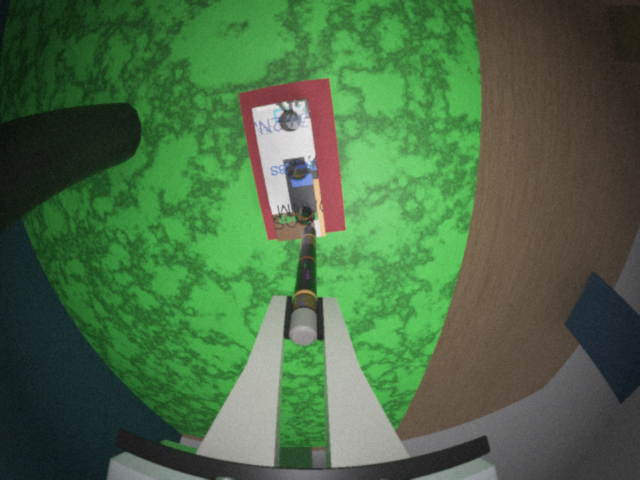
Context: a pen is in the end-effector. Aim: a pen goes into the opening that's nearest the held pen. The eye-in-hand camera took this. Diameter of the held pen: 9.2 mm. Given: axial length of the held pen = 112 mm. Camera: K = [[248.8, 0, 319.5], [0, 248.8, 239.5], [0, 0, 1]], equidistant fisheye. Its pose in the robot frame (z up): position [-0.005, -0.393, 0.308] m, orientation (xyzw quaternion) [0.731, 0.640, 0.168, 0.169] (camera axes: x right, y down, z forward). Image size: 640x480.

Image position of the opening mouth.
(304, 216)

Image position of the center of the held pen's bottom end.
(310, 221)

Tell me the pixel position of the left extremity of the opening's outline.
(294, 215)

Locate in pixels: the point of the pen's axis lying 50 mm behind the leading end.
(307, 252)

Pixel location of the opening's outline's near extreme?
(304, 207)

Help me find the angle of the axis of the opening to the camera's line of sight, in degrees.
22.1 deg

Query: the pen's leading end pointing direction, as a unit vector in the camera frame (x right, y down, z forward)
[-0.02, -0.40, 0.92]

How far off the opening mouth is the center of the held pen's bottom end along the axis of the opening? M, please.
0.0011 m

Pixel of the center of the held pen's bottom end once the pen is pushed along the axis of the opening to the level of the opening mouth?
(310, 220)

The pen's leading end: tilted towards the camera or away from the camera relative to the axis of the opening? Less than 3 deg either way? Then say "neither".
Away

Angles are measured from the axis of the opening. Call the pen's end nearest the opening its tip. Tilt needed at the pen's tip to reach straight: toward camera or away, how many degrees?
Toward, 3.9°

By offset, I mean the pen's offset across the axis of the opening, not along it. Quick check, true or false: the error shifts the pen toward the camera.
False

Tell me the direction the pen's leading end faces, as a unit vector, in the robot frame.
[0.07, 0.00, -1.00]

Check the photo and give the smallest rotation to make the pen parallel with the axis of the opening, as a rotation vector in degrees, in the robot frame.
[0, 4, 0]

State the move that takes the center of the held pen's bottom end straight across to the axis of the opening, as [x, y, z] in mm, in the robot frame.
[-3.9, -3.4, 0.0]

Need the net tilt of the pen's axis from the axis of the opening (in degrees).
4.0 deg
